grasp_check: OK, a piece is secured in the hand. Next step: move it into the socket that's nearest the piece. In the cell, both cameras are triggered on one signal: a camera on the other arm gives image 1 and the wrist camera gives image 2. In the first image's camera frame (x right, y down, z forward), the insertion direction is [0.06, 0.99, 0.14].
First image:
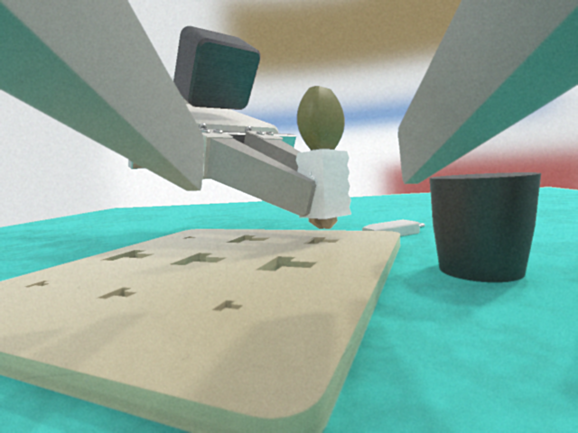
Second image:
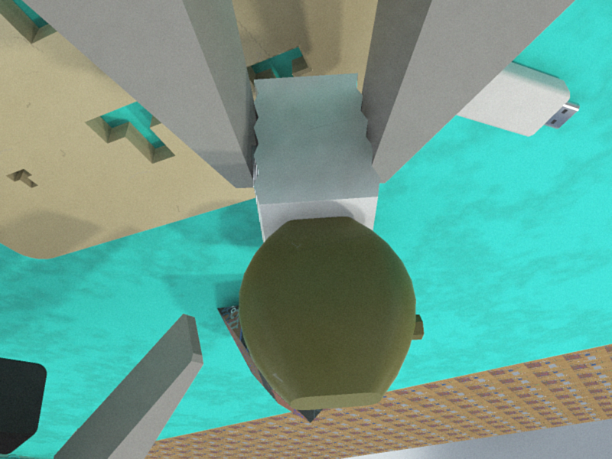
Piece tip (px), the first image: (325, 228)
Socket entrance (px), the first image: (322, 240)
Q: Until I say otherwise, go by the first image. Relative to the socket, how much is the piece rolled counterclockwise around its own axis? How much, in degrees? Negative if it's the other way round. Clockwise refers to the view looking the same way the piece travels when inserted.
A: -21
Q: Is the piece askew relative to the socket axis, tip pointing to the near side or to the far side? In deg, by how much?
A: 2 degrees to the near side
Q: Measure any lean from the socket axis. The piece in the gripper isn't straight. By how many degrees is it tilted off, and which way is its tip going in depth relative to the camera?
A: 2°, tip toward the camera
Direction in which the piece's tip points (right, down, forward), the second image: [-0.06, -0.81, 0.59]
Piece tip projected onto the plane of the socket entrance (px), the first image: (326, 238)
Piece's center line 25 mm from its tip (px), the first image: (323, 177)
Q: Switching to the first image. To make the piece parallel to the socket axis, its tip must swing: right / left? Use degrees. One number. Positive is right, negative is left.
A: 1
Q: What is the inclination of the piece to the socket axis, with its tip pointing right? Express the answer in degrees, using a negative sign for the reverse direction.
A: -1
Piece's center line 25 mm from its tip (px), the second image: (313, 174)
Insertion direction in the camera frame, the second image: [-0.03, -0.82, 0.58]
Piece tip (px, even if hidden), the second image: (305, 90)
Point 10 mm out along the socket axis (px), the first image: (321, 220)
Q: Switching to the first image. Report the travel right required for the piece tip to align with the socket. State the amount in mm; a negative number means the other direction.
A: -1.8
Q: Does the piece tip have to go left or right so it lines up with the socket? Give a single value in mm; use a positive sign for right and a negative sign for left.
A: -1.8
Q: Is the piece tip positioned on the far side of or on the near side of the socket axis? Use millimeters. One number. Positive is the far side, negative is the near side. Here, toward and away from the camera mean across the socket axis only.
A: 4.8
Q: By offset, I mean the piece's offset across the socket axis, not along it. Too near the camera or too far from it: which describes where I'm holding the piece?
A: Too far from it.
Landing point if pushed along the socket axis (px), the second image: (304, 76)
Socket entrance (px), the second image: (283, 83)
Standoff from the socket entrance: 4.9 mm
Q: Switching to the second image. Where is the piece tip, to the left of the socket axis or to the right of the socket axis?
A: Right
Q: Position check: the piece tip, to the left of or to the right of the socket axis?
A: Right
